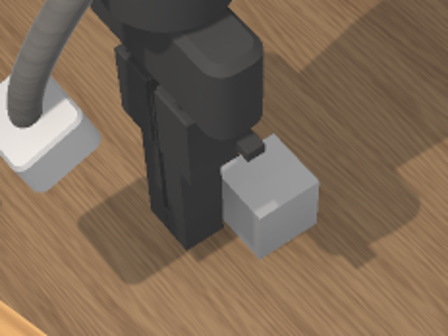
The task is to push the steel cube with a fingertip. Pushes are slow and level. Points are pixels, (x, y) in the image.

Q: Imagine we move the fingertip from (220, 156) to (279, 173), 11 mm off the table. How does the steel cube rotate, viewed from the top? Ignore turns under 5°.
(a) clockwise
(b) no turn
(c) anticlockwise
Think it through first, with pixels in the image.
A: In the image, it goes mostly right.
The center of mass is at (266, 197). Projected to the push's height, it's at (266, 204).
The push's line passes above the center of mass.
Pushing right, above the center of mass, turns it clockwise.
Answer: a
